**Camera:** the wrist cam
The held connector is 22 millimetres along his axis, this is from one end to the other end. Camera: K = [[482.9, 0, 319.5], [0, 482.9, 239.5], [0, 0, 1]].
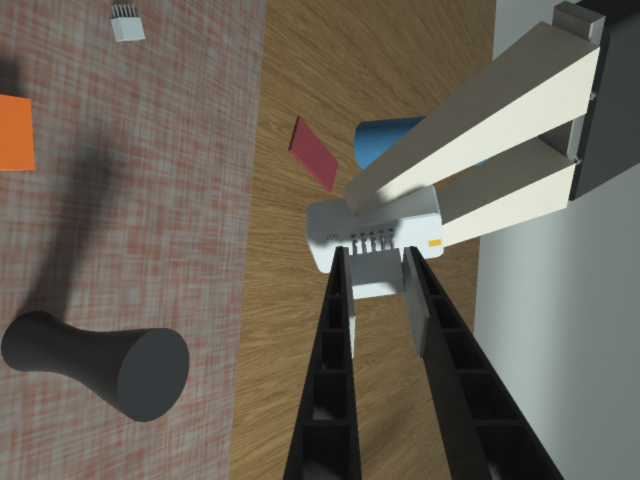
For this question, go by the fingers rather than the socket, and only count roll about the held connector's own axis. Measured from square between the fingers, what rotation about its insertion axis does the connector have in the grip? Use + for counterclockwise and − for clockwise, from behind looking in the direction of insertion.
14°
